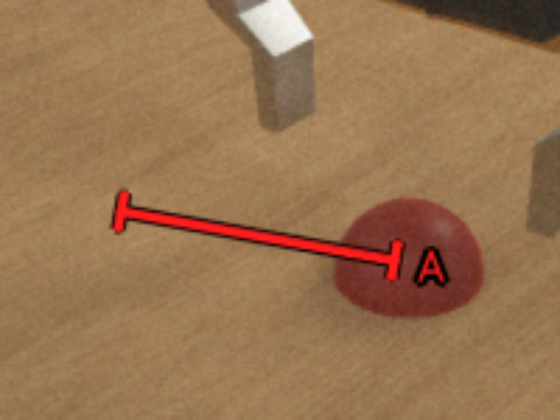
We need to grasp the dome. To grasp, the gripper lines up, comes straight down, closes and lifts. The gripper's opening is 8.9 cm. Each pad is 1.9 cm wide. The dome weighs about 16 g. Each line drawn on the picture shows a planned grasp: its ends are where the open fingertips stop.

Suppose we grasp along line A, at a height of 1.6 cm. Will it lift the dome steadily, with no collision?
No
